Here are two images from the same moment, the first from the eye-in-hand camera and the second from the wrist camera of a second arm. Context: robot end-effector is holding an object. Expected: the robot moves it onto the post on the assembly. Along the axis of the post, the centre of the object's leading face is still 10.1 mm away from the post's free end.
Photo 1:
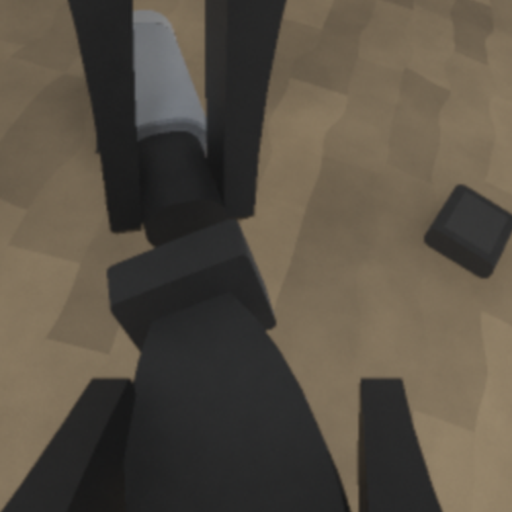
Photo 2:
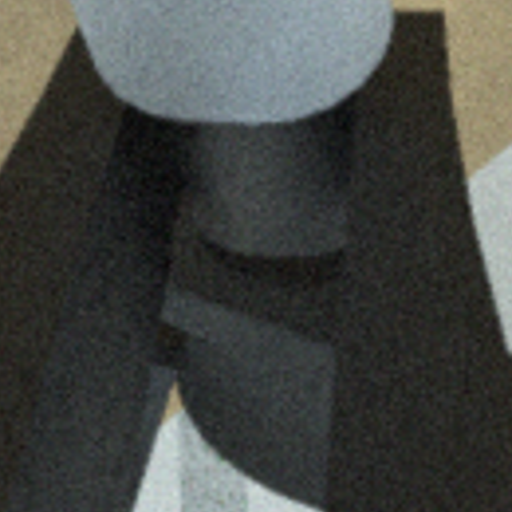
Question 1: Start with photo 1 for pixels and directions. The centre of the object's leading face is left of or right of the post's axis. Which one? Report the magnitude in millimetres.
Left, 2.1 mm
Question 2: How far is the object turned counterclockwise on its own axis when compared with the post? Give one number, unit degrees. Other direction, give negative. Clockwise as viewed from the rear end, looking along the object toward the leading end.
17
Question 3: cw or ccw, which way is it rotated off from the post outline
ccw
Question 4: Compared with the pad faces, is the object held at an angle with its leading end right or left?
Left
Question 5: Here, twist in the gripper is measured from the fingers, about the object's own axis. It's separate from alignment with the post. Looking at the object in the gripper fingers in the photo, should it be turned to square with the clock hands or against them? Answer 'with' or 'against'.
with
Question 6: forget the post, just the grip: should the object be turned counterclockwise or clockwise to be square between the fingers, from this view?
clockwise
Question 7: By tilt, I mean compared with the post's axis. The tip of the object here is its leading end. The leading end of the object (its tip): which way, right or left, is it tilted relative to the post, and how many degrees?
Right, 3°
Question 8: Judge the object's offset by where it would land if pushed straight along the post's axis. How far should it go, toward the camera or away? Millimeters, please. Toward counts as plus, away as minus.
+2.7 mm
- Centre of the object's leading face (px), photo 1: [188, 278]
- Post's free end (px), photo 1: [186, 225]
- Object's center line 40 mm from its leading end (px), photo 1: [234, 483]
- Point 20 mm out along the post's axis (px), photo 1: [209, 306]
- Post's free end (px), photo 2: [281, 194]
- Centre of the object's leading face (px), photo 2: [281, 221]
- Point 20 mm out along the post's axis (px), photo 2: [308, 300]
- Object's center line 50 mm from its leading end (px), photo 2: [312, 418]
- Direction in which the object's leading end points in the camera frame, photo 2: [0.03, -0.54, -0.84]
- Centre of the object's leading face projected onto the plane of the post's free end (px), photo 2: [266, 161]
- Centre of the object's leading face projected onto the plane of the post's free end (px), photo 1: [178, 240]
